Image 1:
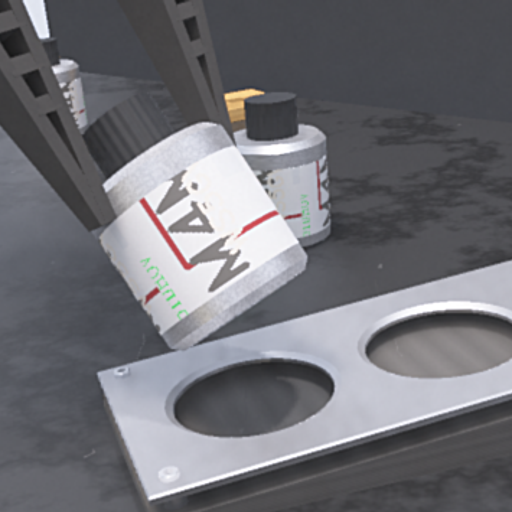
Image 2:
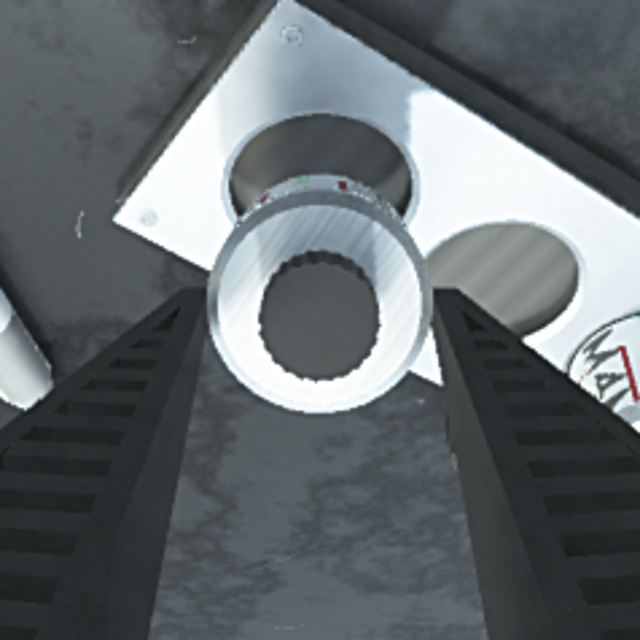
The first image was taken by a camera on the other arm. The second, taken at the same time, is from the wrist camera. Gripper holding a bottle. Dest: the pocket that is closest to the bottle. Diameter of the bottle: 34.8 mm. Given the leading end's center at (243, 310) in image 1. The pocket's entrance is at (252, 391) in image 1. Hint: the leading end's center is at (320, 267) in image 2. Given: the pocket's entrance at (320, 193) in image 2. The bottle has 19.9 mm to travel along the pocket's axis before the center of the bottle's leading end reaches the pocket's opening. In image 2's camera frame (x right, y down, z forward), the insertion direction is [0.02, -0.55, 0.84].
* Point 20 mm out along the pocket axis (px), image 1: (238, 309)
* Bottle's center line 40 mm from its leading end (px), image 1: (137, 150)
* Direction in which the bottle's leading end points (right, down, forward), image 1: [0.56, 0.83, 0.09]
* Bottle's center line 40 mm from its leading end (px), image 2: (319, 311)
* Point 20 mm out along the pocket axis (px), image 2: (320, 261)
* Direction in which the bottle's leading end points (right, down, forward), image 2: [0.02, 0.00, 1.00]
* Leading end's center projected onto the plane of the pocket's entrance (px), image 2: (320, 199)
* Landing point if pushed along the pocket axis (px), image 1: (258, 393)
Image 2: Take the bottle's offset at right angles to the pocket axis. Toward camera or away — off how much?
1.6 mm away from the camera.
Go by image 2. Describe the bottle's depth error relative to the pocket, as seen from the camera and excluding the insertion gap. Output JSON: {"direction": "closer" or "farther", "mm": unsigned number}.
{"direction": "farther", "mm": 1.6}
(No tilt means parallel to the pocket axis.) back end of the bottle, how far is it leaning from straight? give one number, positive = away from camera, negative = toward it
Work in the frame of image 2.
-32.9°
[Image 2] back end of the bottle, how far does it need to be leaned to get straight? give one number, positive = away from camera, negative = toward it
+32.9°
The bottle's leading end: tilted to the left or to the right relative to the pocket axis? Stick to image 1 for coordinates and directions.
Right
